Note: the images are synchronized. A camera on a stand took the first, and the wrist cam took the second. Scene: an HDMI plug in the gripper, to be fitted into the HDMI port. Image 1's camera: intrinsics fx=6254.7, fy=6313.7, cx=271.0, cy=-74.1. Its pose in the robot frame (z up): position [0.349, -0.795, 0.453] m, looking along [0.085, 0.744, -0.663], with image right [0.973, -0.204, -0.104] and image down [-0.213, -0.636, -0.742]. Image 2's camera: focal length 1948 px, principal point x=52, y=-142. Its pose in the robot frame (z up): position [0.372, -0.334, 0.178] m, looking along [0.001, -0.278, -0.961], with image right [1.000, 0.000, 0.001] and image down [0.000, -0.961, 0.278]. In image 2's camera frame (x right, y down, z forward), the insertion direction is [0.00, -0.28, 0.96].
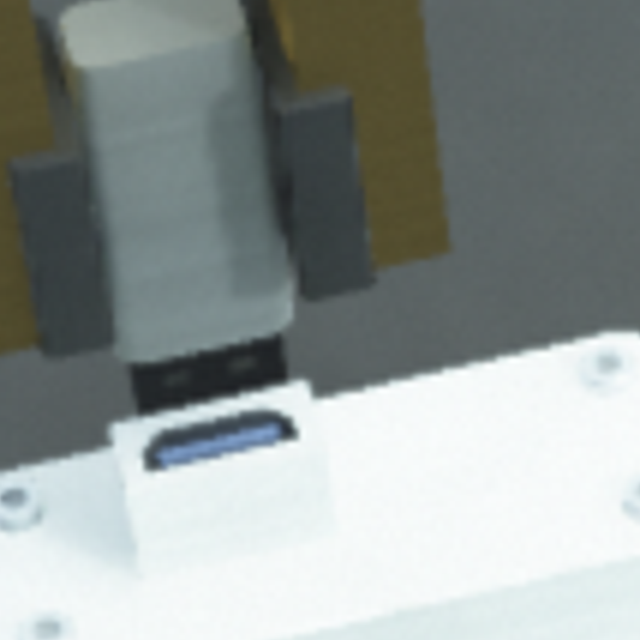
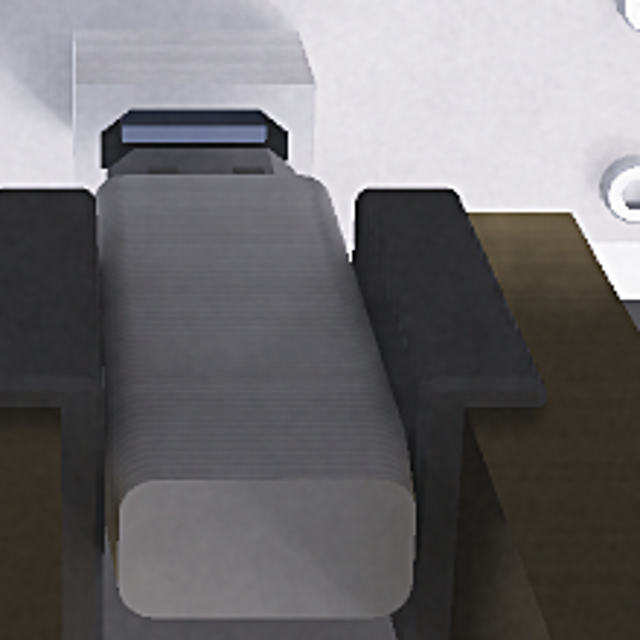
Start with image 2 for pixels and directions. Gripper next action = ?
It's lined up and straight, so guide it straight in.
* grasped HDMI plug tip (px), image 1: x=209, y=387
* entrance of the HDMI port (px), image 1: x=217, y=437
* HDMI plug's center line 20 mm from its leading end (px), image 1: x=185, y=229
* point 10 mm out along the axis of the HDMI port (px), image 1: x=205, y=361
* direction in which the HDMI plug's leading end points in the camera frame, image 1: [0.10, 0.74, 0.66]
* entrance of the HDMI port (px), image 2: x=194, y=139
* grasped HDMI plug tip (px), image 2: x=200, y=174
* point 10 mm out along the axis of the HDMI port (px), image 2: x=204, y=196
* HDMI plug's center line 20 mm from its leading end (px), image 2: x=224, y=308
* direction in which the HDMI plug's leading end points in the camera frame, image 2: [0.00, -0.28, 0.96]
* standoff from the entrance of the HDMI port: 6.5 mm
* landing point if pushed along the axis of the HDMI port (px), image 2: x=194, y=137
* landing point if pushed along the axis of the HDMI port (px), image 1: x=217, y=436
